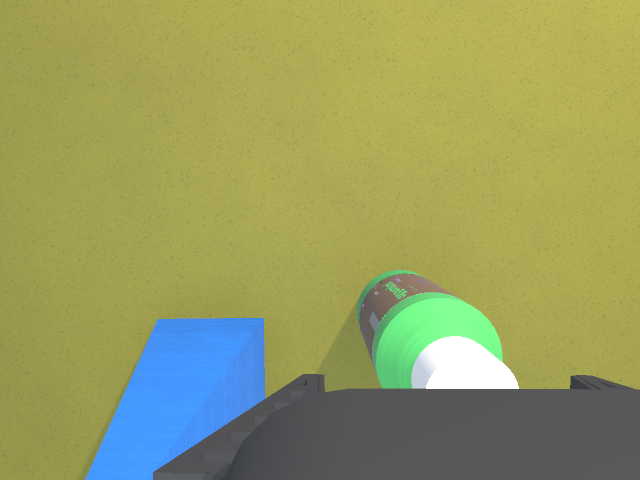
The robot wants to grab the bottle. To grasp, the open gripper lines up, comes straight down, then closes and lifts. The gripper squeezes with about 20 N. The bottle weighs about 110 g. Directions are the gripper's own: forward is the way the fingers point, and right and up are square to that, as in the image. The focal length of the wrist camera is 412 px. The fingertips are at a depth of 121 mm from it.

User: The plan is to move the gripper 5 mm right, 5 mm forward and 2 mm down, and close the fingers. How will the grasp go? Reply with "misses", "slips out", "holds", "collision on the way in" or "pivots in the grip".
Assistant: holds
